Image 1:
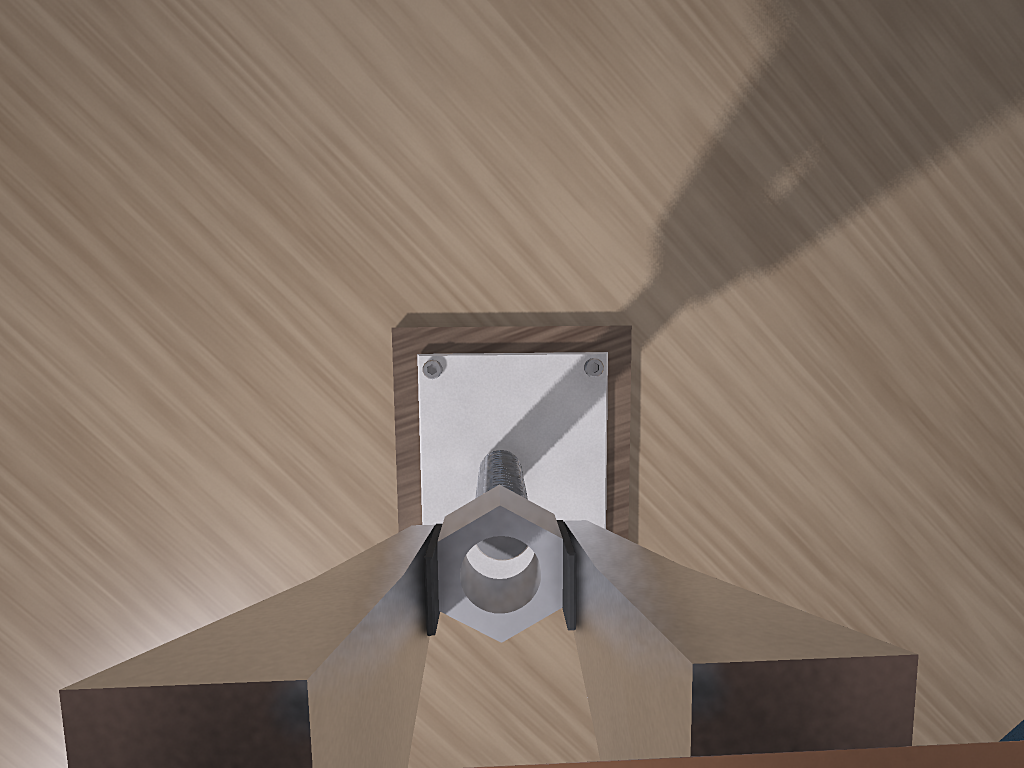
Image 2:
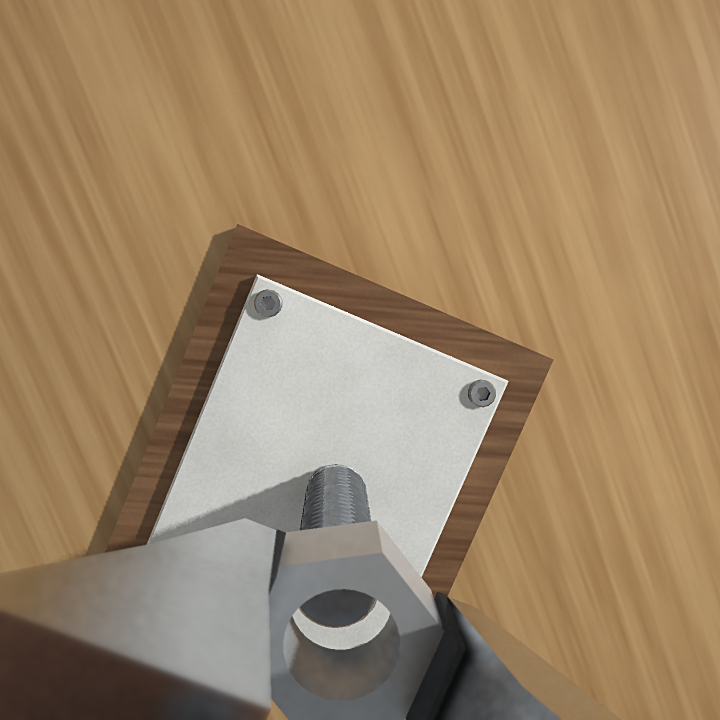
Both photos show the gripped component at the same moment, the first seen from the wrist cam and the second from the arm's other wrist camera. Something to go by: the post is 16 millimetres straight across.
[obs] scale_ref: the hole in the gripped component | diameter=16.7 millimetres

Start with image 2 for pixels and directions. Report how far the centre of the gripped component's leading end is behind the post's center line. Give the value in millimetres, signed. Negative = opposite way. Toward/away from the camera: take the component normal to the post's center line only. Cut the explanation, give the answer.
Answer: -0.3

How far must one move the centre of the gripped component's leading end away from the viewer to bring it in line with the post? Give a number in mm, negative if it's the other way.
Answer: 0.3

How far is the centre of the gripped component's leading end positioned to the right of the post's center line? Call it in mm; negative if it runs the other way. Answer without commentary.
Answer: 0.9
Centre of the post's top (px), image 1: [502, 531]
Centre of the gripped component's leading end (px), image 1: [500, 545]
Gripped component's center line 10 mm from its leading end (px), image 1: [500, 566]
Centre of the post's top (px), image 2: [336, 586]
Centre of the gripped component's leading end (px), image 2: [341, 600]
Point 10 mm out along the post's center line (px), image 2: [335, 615]
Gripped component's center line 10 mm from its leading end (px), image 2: [341, 632]
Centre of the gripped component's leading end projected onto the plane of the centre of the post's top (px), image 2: [341, 585]
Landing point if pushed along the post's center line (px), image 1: [499, 534]
